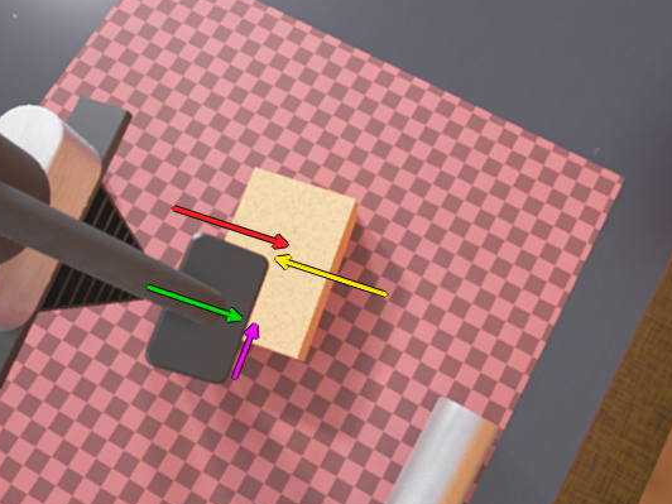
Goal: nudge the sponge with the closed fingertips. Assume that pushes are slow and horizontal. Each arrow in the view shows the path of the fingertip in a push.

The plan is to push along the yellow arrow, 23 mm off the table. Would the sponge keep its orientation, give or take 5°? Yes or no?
Yes

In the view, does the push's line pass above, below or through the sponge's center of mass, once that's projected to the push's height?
Through it

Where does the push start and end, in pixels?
From (385, 294) to (277, 259)
